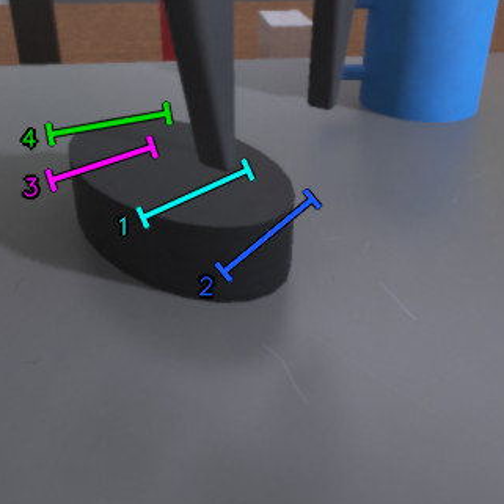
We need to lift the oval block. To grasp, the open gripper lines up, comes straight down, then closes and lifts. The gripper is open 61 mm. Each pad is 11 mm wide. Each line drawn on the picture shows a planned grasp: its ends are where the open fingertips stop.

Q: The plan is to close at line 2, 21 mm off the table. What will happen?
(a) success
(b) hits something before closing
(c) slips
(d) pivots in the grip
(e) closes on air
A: c
